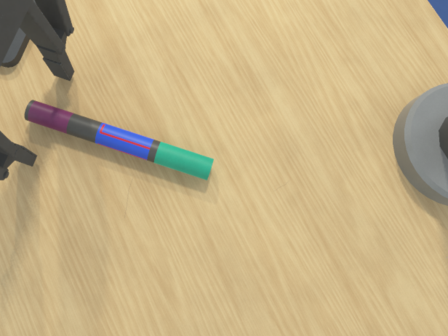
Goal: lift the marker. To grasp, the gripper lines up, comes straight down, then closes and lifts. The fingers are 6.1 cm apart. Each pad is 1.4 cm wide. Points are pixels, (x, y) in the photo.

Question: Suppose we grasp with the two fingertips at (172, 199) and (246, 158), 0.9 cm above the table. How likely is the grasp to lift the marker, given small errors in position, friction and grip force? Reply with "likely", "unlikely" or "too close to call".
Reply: unlikely
